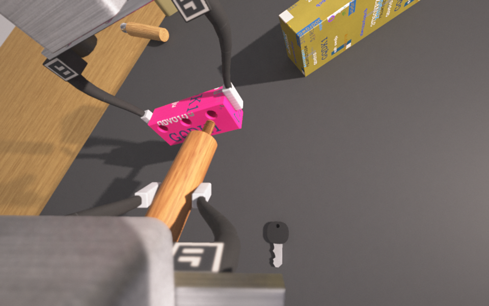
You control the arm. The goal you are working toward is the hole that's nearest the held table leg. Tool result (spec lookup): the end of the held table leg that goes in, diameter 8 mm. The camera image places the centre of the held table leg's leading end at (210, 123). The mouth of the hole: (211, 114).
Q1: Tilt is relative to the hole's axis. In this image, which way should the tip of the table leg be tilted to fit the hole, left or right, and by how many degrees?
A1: Left, 9.1 degrees
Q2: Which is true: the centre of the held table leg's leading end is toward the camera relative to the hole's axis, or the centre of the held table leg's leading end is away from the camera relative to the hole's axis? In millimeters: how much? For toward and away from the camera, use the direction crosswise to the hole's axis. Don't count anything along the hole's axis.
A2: Away, 1.0 mm
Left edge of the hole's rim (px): (206, 113)
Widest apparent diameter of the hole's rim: 10 px
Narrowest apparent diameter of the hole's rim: 7 px
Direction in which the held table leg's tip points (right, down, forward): [0.24, -0.77, 0.59]
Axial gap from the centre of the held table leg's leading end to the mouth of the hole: 8.4 mm
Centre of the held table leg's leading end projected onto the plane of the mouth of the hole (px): (212, 115)
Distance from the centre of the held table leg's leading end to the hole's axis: 1.4 mm
